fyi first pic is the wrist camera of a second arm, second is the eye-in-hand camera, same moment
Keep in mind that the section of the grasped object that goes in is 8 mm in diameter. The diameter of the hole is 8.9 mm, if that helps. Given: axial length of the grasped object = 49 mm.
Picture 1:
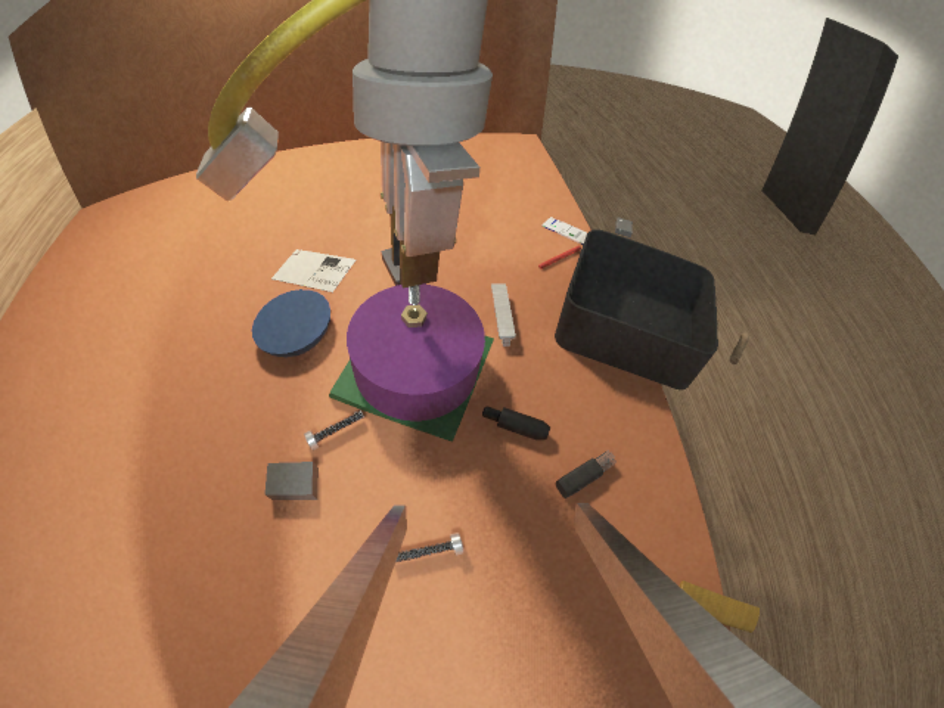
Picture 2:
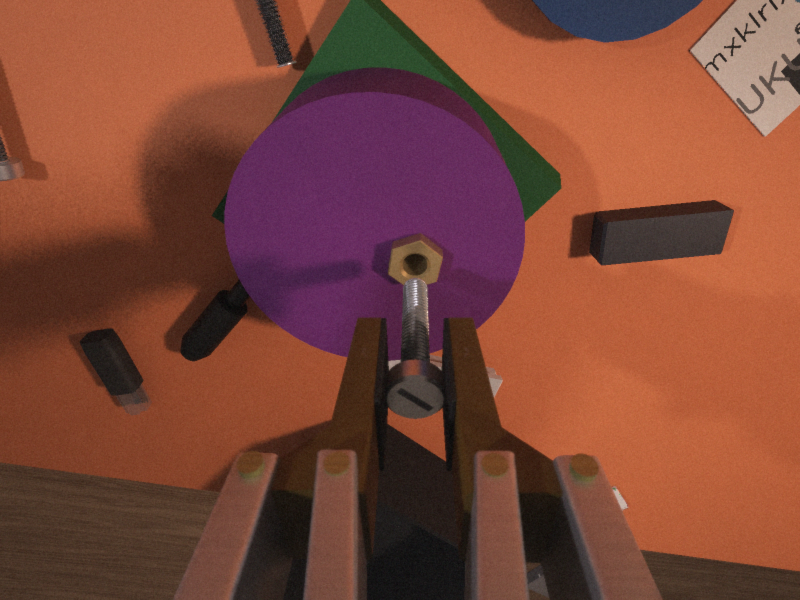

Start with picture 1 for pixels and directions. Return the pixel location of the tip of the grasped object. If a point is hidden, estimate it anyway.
[414, 301]
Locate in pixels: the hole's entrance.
[414, 313]
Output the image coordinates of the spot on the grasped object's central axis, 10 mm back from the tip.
[414, 292]
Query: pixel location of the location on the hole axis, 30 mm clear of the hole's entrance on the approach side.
[414, 286]
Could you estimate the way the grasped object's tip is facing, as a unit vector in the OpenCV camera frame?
[-0.12, 0.57, 0.81]
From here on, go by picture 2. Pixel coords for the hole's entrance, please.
[415, 266]
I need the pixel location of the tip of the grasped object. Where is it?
[415, 287]
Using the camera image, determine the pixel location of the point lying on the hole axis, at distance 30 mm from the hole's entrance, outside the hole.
[415, 318]
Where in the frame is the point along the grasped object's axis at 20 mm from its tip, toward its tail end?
[415, 325]
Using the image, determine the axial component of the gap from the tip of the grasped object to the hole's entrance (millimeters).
13.5
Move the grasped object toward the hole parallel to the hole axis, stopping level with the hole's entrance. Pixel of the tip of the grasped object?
[415, 266]
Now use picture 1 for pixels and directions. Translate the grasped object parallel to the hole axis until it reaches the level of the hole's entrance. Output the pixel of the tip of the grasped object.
[414, 313]
